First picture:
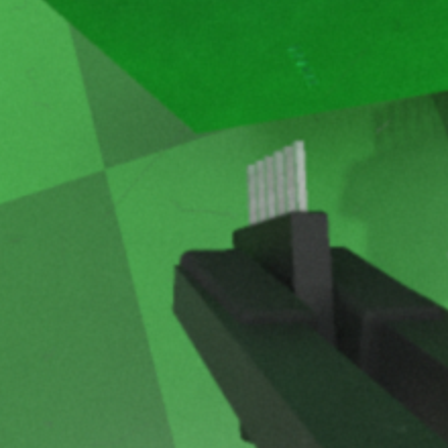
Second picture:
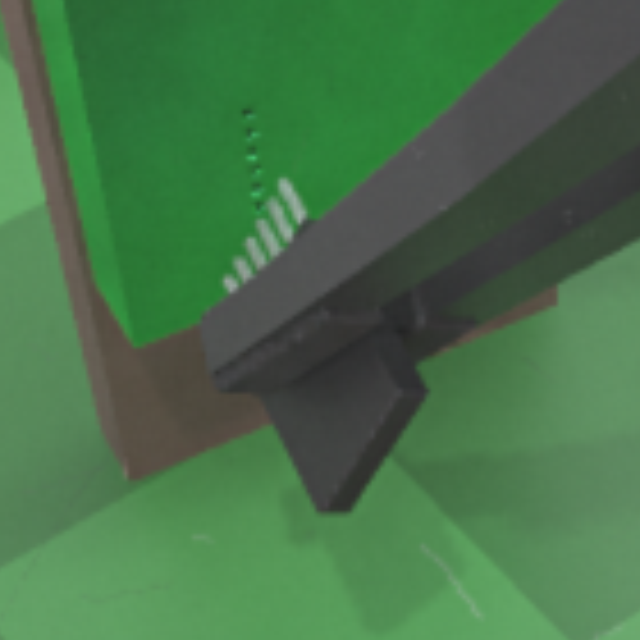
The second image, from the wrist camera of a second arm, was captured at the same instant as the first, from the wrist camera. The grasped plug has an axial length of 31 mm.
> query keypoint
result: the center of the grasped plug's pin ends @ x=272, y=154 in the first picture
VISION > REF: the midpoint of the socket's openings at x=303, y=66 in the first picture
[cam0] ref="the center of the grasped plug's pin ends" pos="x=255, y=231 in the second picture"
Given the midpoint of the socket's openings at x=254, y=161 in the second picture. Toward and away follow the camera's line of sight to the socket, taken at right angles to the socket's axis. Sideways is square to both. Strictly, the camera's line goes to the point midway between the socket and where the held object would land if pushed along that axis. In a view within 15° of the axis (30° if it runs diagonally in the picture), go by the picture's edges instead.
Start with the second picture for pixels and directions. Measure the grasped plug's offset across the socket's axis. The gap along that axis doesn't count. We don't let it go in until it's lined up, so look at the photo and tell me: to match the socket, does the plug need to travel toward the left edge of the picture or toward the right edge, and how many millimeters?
Toward the right edge, 4 mm

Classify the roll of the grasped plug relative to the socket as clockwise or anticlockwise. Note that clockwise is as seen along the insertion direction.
clockwise

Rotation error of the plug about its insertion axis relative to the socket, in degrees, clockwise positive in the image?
+31.4
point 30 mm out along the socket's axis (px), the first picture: x=344, y=348
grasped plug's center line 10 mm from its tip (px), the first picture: x=277, y=247
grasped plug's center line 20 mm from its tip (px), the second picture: x=329, y=372
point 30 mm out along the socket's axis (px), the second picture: x=389, y=352
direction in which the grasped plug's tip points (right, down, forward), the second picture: [-0.38, -0.73, 0.57]
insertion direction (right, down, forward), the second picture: [-0.46, -0.68, 0.57]
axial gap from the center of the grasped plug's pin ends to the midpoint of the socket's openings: 9 mm
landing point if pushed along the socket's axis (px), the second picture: x=217, y=176
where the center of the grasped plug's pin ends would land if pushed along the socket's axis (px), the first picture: x=262, y=74

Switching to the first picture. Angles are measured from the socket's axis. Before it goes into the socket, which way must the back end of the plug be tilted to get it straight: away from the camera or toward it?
The back end must be tilted 2.1° toward the camera.
